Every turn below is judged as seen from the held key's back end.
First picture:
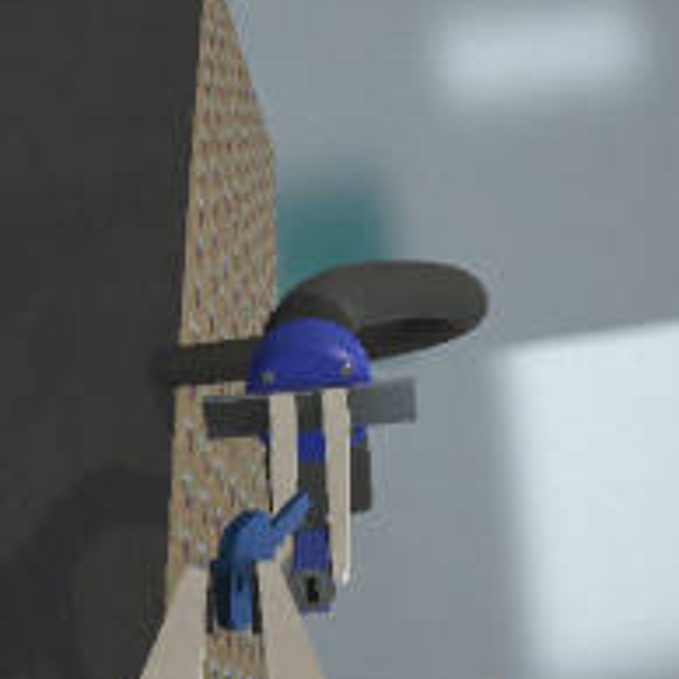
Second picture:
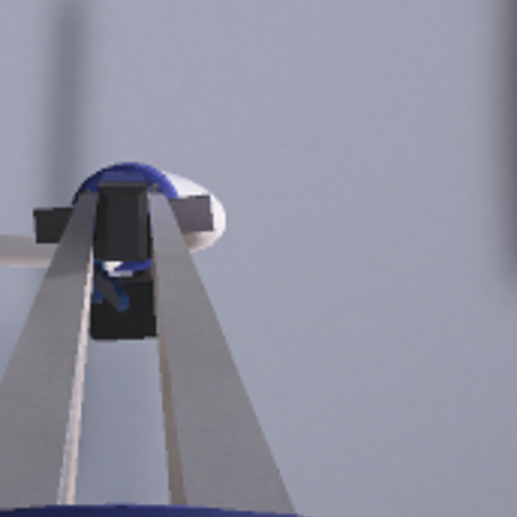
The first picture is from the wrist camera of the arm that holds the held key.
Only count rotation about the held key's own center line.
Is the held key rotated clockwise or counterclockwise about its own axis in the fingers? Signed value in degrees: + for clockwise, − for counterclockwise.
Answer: -1
